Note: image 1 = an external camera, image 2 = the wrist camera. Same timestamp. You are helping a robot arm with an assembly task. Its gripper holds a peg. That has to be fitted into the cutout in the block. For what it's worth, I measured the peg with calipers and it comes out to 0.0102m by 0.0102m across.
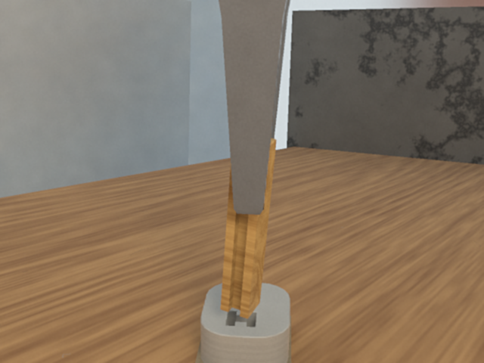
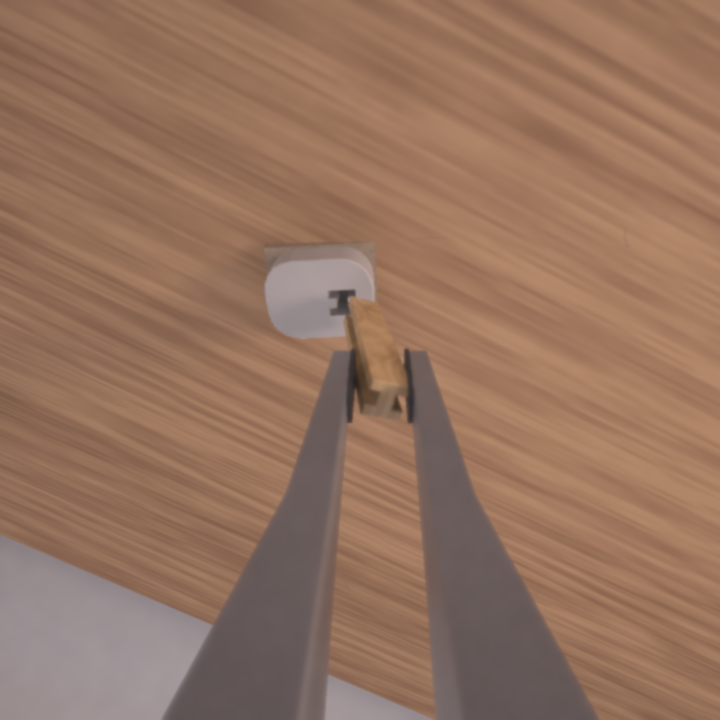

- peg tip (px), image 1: x=240, y=306
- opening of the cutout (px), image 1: x=241, y=318
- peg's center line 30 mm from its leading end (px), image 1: x=246, y=231
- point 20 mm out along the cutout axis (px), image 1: x=242, y=267
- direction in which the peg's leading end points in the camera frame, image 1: [-0.07, 0.89, 0.45]
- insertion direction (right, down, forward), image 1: [-0.02, 0.95, 0.31]
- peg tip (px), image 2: x=360, y=311
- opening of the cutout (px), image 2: x=342, y=303
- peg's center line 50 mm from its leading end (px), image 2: x=379, y=377
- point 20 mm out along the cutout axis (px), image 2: x=338, y=326
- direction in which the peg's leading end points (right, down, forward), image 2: [-0.11, -0.45, 0.89]
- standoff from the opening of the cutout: 8.6 mm
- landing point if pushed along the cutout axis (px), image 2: x=361, y=302
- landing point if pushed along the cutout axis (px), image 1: x=239, y=328

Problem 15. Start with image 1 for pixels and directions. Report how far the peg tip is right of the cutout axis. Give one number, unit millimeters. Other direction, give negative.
-0.5

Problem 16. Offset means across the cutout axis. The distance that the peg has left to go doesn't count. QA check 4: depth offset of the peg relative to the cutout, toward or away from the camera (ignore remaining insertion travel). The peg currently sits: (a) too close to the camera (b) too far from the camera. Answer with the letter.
a

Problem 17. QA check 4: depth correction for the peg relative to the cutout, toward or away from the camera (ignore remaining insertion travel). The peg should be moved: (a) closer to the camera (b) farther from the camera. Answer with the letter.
b

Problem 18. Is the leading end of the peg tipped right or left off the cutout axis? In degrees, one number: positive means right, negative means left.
-3

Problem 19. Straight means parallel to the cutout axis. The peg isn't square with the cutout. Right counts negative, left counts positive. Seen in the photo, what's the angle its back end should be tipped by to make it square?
3°

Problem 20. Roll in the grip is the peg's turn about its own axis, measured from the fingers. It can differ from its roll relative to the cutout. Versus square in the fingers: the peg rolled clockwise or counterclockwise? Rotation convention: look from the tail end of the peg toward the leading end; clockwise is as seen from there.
clockwise

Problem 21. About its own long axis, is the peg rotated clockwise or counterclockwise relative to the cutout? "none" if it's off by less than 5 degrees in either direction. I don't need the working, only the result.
clockwise

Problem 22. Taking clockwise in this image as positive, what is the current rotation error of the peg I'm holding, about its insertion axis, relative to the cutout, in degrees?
+20°

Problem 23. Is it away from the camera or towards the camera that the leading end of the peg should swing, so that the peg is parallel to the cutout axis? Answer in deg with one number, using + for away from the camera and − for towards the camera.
-8

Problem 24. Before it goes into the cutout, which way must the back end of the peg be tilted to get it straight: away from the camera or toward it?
The back end must be tilted 8° away from the camera.
